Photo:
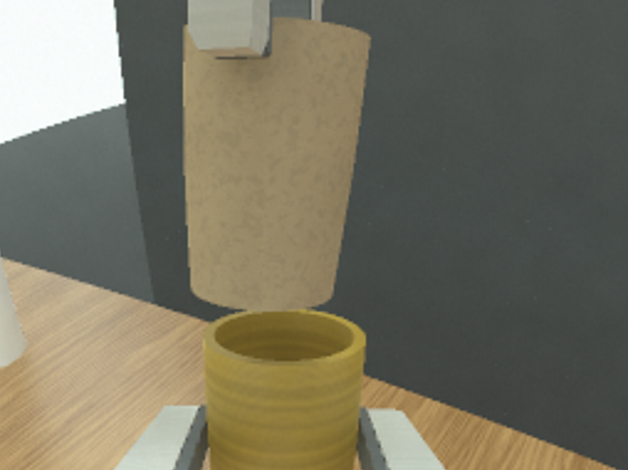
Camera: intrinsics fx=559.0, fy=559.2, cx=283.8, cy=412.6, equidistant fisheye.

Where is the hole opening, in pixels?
[284, 333]
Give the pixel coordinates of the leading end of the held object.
[262, 286]
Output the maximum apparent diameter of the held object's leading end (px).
141 px
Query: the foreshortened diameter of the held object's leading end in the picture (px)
44 px
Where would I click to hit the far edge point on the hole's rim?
[283, 311]
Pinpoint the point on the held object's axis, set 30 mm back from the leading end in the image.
[274, 70]
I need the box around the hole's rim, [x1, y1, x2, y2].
[214, 311, 354, 360]
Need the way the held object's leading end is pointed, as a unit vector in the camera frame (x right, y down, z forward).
[-0.06, 0.86, 0.51]
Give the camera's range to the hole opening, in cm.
9.2 cm
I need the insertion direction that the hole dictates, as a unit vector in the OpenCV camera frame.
[-0.02, 0.88, 0.48]
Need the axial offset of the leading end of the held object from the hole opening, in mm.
10.8 mm
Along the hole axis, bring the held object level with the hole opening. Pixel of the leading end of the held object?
[261, 356]
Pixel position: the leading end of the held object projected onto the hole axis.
[285, 269]
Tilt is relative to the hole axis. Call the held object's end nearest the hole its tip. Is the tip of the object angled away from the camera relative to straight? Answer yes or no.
yes
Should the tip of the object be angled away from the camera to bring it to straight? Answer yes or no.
no
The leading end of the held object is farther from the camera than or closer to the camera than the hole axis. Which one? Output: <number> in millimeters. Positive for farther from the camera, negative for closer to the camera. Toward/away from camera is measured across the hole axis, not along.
-10.0
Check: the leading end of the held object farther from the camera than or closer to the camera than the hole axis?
closer
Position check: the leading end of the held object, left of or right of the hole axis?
left
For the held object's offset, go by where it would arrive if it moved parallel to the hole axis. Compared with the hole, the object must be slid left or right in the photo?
Right
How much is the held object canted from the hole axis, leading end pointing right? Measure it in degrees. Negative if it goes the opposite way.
-3
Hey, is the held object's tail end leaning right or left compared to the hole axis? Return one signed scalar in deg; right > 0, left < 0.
3
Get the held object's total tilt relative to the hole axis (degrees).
3°
